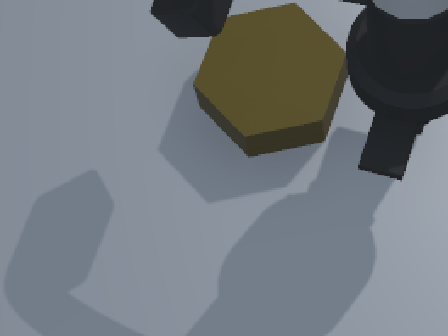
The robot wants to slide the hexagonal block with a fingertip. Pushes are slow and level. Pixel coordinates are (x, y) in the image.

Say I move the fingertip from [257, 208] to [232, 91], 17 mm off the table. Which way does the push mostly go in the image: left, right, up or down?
up

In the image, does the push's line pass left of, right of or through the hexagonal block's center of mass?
Left of it

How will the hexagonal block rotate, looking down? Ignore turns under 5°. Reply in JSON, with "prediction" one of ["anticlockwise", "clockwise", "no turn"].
{"prediction": "clockwise"}
